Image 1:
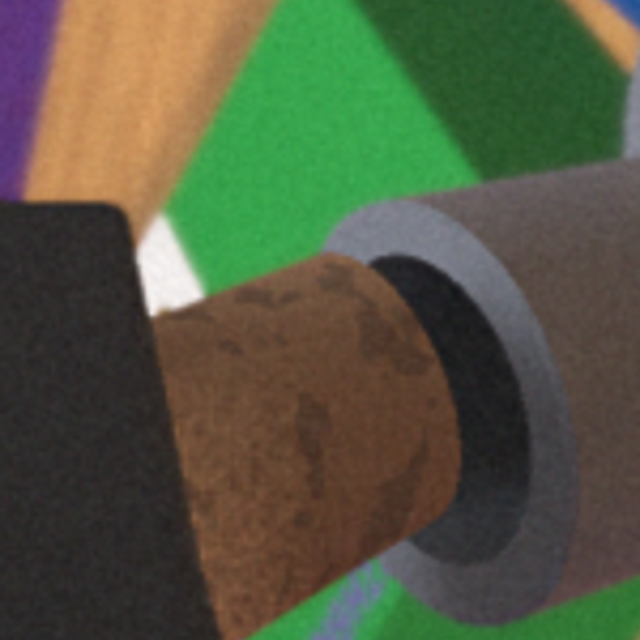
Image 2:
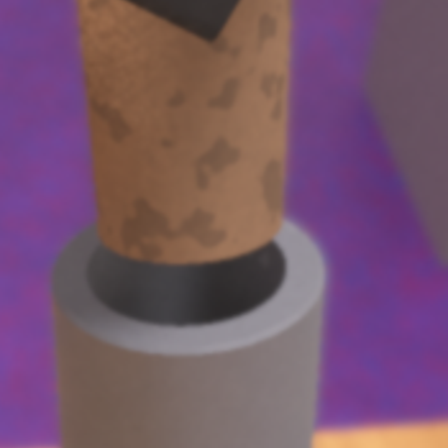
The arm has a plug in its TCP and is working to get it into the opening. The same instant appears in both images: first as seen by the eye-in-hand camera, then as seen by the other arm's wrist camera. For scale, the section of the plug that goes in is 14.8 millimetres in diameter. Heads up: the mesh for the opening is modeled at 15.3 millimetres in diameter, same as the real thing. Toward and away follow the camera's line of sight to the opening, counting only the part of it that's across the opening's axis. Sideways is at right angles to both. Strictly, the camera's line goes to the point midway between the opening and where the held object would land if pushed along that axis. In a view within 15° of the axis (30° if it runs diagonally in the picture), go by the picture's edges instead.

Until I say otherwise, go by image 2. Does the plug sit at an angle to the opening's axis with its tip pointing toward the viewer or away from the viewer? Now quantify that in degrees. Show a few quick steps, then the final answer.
If it were straight, the plug would be seen about 57° from end-on
It's seen about 67° from end-on
Its tail end leans 67 - 57 = 10° away from the viewer, so its tip points toward the viewer
=> Toward, 10°
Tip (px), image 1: (368, 385)
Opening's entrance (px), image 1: (425, 404)
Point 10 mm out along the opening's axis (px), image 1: (303, 436)
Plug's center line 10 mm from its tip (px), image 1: (238, 448)
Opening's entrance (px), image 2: (185, 268)
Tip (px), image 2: (189, 224)
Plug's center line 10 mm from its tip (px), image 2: (185, 92)
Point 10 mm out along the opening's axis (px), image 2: (185, 153)
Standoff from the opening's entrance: 5.2 mm
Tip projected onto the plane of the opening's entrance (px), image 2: (189, 282)
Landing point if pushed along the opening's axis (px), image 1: (429, 370)
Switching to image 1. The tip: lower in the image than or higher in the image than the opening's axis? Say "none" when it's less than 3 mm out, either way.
none
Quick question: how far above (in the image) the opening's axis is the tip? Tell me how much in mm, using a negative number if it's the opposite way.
1.6
